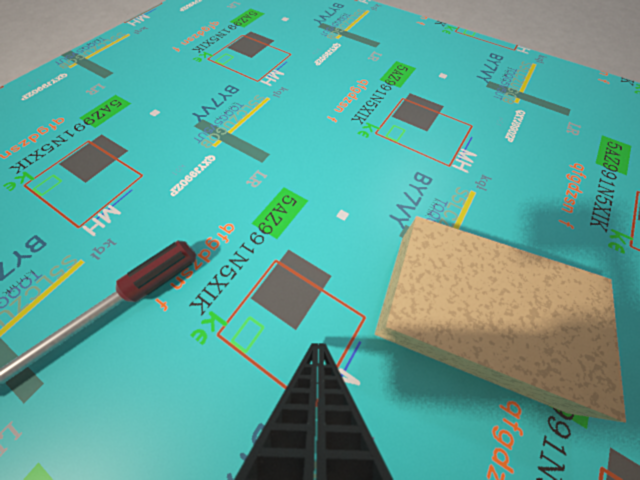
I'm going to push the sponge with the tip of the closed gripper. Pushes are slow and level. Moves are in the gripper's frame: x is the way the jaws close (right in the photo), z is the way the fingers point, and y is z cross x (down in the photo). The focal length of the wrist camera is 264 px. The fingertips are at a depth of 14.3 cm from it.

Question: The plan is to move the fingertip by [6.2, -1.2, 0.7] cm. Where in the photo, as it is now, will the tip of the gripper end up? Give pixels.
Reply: [428, 322]

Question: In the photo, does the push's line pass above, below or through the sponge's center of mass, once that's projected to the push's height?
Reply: Through it

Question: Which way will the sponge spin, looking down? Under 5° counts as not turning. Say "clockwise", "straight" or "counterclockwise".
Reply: straight
